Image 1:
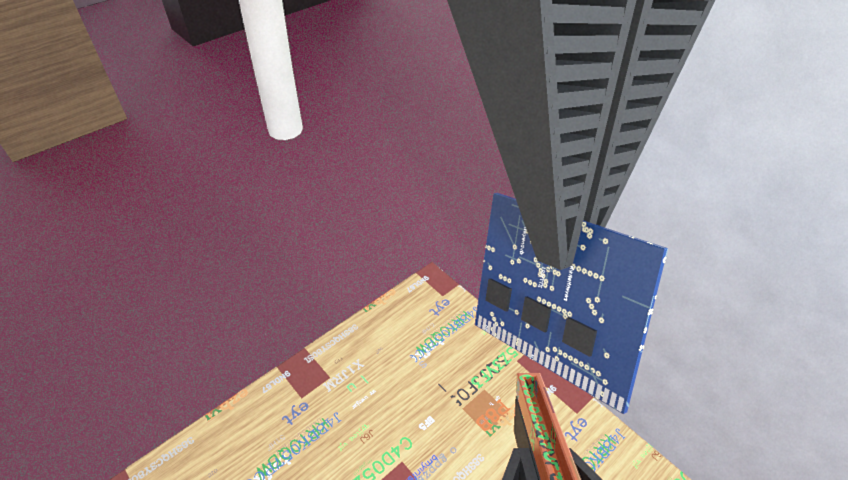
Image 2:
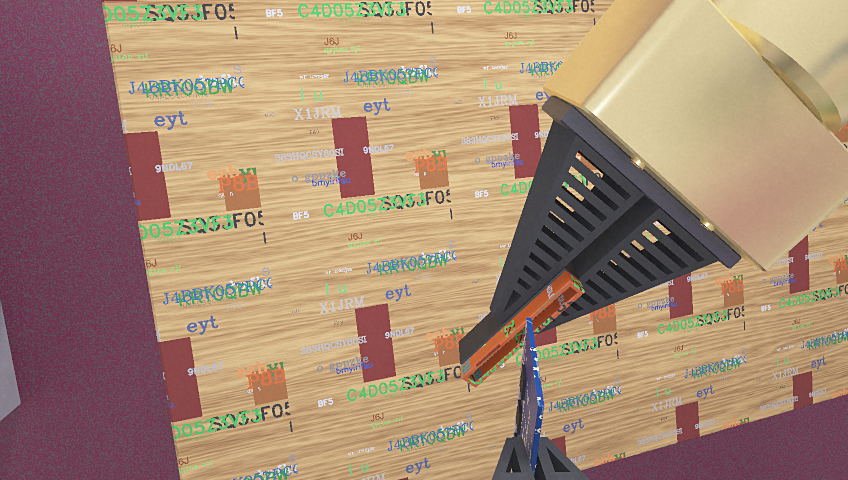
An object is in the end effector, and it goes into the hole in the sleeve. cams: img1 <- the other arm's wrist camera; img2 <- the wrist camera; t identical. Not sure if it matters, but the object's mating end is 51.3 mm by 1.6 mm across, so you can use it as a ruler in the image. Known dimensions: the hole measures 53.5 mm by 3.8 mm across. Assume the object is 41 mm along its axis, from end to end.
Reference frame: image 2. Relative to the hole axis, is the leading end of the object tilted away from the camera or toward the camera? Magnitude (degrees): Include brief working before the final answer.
If it were straight, the object would be seen about 43° from end-on
It's seen about 39° from end-on
Its rear end leans 43 - 39 = 4° toward the camera, so its leading end points away from the camera
Answer: away, 4°

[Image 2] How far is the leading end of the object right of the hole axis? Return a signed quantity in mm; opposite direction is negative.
-2.6

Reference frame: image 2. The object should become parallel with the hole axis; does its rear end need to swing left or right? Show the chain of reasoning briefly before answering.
Leading end at [521, 381]
30 mm back along its center line: [528, 447]
If it were straight, that would be at [536, 453]
The difference has a component of 6.8 px left
At about 3.46 px/mm, that's 6.8 / 3.46 = 2.0 mm
Its rear end leans asin(2.0 / 30) = 4° that way, so its leading end points right
Answer: right

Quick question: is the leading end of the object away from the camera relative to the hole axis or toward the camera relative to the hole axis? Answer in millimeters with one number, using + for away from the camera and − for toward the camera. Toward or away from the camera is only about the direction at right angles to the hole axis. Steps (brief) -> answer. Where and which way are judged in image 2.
Image 2: leading end at [521, 381], hole at [520, 337]
Image 1: leading end at [541, 363], hole at [547, 428]
Let g be the gap along the axis, d the offset away from image 2's camera, and s the offset to the right in image 2
s ≈ -2.6 mm
In image 2 it looks 14.2 mm out along the axis: 0.63 g + 0.77 d + 0.01 s = 14.2
In image 1 it looks -3.1 mm across the axis (right is positive): -0.93 d - 0.38 s = -3.1
Solving: g = 17.2 mm, d = 4.4 mm
Answer: +4.4

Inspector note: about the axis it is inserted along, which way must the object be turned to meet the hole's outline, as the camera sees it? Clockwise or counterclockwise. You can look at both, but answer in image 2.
clockwise

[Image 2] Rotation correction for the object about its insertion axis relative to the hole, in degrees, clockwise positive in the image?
+38
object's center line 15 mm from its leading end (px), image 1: [550, 313]
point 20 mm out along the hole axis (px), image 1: [553, 363]
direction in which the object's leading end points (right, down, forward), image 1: [-0.10, 0.95, 0.30]
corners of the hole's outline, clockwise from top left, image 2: [467, 378], [569, 287], [577, 293], [475, 383]
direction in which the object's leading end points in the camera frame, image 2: [0.10, -0.41, 0.91]
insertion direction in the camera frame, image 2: [0.02, -0.47, 0.88]
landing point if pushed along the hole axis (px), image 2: [515, 348]
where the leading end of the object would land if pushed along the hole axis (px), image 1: [537, 417]
